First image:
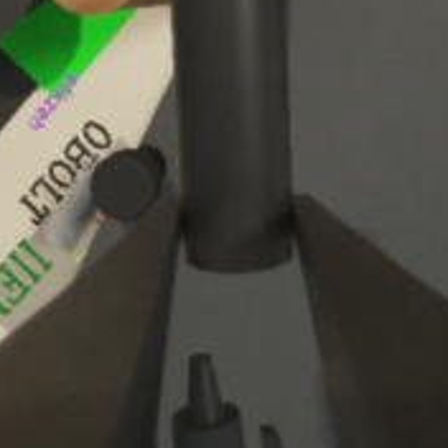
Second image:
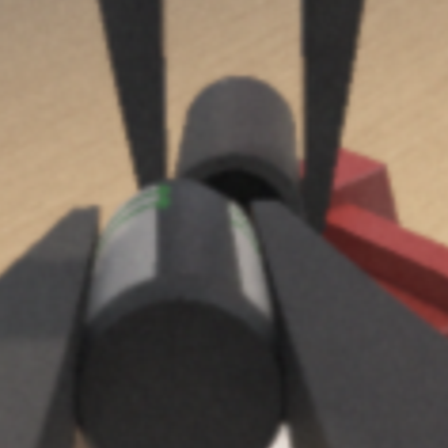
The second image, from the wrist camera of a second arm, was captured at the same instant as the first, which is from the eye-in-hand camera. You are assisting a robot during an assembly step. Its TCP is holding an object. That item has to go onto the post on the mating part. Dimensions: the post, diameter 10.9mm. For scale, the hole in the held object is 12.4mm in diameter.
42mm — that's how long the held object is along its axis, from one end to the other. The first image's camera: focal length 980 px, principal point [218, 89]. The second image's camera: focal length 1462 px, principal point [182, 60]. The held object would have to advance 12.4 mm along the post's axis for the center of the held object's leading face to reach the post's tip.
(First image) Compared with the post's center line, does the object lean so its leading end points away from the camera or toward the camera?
away
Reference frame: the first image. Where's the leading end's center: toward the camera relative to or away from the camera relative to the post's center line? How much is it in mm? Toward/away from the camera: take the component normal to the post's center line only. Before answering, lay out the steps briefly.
The first image: leading end at [238, 256], post at [199, 357]
The second image: leading end at [234, 220], post at [176, 204]
Let g be the gap along the axis, d the offset away from the first image's camera, and s the offset to the right in the first image
s ≈ 6.9 mm
In the first image it looks 13.2 mm out along the axis: 0.94 g + 0.34 d - 0.01 s = 13.2
In the second image it looks -2.0 mm out along the axis: 0.24 g - 0.97 d - 0.04 s = -2.0
Solving: g = 12.4 mm, d = 4.8 mm
Answer: 4.8 mm away
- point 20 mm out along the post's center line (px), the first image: [184, 216]
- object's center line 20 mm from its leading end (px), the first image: [232, 118]
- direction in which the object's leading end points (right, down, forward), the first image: [0.04, 0.99, 0.14]
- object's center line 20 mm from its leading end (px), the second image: [237, 173]
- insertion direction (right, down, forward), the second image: [0.01, 0.15, -0.99]
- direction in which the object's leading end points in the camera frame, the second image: [-0.05, 0.20, -0.98]
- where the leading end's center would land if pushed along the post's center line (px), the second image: [240, 250]
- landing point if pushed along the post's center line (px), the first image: [246, 339]
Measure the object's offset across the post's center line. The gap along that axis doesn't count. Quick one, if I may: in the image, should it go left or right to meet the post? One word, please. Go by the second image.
left
